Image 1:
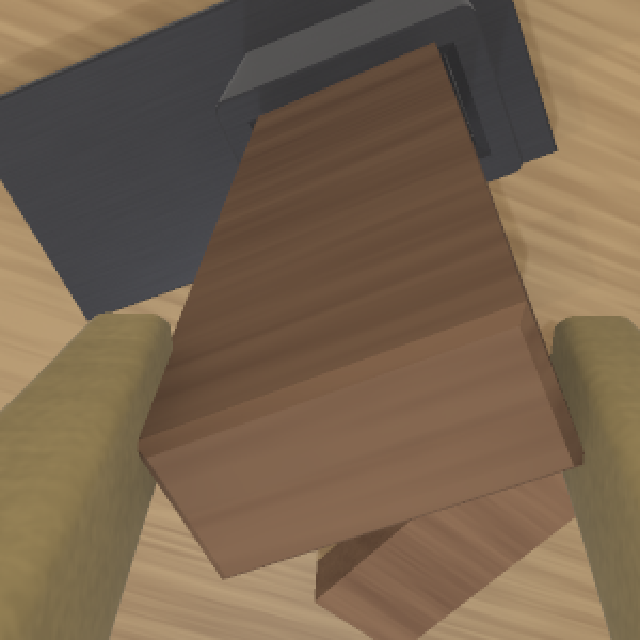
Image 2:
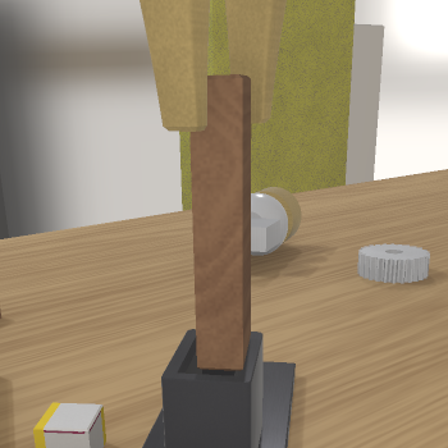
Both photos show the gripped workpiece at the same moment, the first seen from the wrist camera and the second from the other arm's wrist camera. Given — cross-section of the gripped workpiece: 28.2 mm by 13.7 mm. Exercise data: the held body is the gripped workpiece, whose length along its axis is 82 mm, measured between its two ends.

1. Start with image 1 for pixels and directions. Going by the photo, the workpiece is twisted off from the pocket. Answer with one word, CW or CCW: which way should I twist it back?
CW
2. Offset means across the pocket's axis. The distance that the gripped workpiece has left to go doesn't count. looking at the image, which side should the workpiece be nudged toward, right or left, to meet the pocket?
right
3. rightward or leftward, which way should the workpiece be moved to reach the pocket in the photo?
rightward
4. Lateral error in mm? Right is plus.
-1.2 mm
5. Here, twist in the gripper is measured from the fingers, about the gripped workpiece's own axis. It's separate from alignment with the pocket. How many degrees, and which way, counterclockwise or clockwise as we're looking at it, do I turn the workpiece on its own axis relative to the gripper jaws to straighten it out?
23 degrees clockwise
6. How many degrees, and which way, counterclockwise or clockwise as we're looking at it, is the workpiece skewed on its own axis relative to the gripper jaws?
23 degrees counterclockwise
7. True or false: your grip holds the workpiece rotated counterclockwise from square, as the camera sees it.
True
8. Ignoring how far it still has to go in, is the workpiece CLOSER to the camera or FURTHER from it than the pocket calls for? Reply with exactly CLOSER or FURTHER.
CLOSER
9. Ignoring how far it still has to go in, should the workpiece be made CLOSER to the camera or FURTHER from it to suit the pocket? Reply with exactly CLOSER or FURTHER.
FURTHER
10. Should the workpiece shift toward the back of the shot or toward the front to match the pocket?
Toward the back
